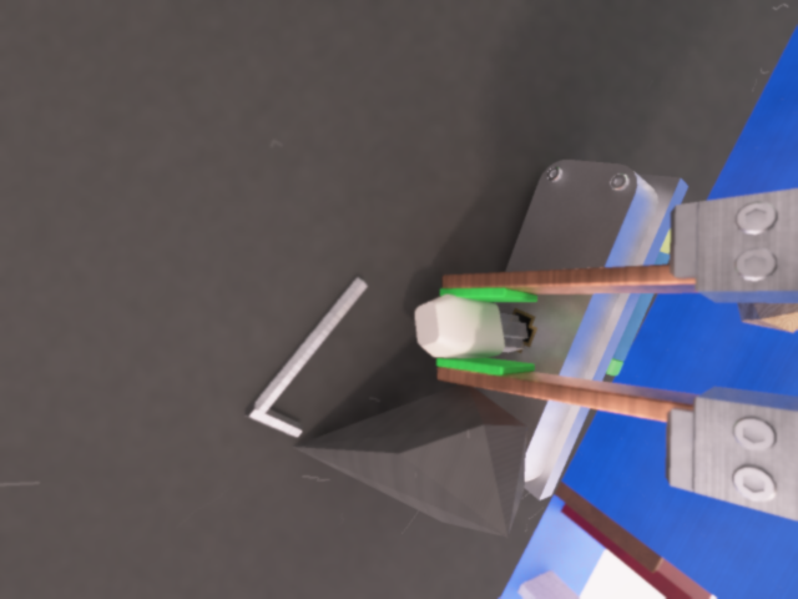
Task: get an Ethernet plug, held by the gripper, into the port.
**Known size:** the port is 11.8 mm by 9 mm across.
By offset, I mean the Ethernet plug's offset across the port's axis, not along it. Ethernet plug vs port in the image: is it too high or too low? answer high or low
low

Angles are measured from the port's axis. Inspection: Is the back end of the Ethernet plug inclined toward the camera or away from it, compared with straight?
The back end is inclined 2.1° away from the camera.

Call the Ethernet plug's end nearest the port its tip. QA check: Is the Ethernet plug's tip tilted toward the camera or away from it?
The tip is tilted 2.1° toward the camera.

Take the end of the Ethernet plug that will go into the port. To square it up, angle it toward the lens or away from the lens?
Away from the lens

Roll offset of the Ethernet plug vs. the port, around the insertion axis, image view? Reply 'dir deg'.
ccw 36.6

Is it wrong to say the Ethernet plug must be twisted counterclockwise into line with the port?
Yes

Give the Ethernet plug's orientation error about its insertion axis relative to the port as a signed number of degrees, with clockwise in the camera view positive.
-36.6°
